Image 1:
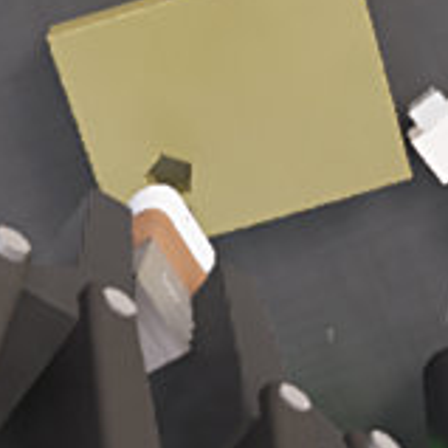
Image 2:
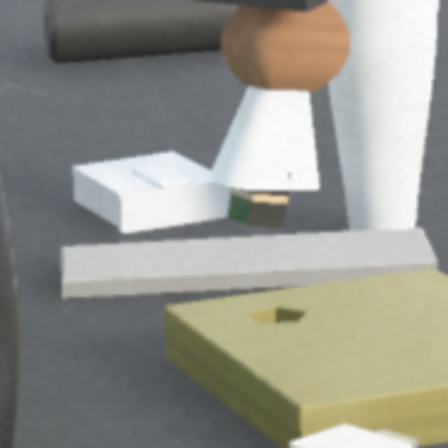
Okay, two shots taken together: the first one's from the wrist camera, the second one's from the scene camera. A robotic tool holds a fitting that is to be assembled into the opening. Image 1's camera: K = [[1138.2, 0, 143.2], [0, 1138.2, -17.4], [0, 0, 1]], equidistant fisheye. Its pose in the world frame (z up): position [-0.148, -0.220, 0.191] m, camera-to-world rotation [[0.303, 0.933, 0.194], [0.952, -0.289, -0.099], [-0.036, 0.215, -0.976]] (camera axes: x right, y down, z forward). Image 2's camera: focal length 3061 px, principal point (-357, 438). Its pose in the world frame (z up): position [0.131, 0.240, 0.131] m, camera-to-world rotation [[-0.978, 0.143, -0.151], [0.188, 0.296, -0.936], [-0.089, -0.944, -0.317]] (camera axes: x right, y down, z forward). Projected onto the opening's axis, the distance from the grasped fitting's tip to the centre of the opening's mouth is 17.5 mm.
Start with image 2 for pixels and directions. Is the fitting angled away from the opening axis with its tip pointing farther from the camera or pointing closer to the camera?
closer

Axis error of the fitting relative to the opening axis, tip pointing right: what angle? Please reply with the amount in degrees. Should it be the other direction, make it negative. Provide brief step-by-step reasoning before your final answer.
Tip at (257, 221)
30 mm back along its center line: (284, 50)
If it were straight, that would be at (253, 51)
The difference has a component of 31.7 px right
At about 5.98 px/mm, that's 31.7 / 5.98 = 5.3 mm
Its back end leans asin(5.3 / 30) = 10° that way, so its tip points left
Answer: -10

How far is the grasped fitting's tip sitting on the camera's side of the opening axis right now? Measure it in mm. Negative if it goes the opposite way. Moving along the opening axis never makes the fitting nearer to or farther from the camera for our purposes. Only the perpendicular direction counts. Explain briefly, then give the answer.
Image 2: tip at (257, 221), opening at (277, 315)
Image 1: tip at (173, 226), opening at (169, 177)
Let g be the gap along the axis, d the offset away from image 2's camera, and s the offset to the right in image 2
s ≈ -3.0 mm
In image 2 it looks 16.3 mm out along the axis: 0.96 g + 0.29 d = 16.3
In image 1 it looks 1.1 mm across the axis (right is positive): -1.0 d + 0.04 s = 1.1
Solving: g = 17.3 mm, d = -1.2 mm
Answer: 1.2

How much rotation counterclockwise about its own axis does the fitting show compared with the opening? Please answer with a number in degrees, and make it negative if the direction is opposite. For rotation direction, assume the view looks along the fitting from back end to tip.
15

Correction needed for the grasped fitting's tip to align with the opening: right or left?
right
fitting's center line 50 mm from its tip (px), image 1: (146, 305)
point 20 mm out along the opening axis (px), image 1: (168, 217)
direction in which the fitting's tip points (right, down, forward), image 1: [0.11, -0.03, 0.99]
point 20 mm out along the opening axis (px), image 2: (274, 205)
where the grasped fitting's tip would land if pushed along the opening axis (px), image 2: (260, 317)
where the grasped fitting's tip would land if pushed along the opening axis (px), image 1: (174, 191)

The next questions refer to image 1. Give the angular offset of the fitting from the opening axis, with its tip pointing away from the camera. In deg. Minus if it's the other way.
10

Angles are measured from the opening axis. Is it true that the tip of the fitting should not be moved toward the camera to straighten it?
No
